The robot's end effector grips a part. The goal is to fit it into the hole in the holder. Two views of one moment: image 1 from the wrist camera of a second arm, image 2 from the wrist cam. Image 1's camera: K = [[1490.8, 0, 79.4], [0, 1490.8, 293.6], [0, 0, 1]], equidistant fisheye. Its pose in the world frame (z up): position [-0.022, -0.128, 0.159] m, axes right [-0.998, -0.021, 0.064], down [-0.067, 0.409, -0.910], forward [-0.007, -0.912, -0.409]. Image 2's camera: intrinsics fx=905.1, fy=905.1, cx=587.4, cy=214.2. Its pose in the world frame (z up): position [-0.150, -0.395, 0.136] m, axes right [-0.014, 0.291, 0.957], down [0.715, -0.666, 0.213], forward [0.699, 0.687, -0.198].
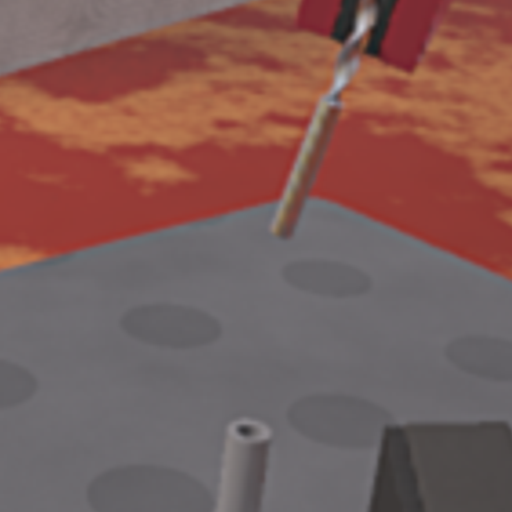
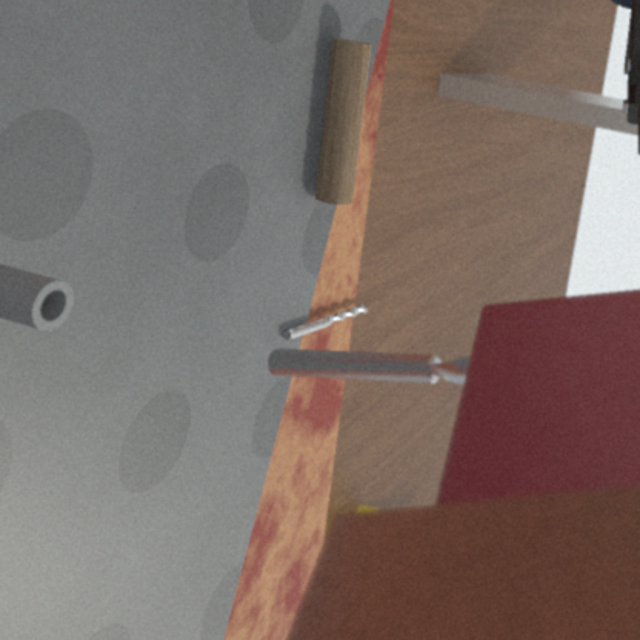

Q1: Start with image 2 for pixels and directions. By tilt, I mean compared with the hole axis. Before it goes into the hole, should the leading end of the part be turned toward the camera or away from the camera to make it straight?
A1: toward
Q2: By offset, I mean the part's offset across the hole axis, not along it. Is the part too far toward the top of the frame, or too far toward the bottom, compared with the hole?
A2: Too far toward the top
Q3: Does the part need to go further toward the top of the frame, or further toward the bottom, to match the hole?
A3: Further toward the bottom
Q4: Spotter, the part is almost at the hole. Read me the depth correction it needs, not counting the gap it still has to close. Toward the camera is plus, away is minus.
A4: -0.7 mm
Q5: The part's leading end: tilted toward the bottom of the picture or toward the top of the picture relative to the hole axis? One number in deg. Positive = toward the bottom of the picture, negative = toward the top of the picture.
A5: 11
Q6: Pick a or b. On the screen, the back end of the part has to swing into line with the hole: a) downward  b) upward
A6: a
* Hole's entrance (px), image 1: (249, 430)
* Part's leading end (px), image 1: (280, 234)
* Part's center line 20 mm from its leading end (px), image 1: (325, 119)
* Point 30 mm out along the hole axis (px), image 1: (271, 261)
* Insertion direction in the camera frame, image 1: [-0.06, 0.91, 0.41]
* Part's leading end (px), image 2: (274, 361)
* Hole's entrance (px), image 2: (53, 305)
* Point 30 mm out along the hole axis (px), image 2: (243, 358)
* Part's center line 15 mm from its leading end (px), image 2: (376, 366)
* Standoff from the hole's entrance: 34.7 mm
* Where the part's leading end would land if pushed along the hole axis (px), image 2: (51, 300)
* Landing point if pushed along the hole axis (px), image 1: (255, 431)
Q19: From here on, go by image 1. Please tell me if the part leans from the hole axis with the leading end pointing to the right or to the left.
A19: Left
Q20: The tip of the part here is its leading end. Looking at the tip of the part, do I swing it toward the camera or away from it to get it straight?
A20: Toward
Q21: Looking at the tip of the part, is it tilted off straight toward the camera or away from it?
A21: Away
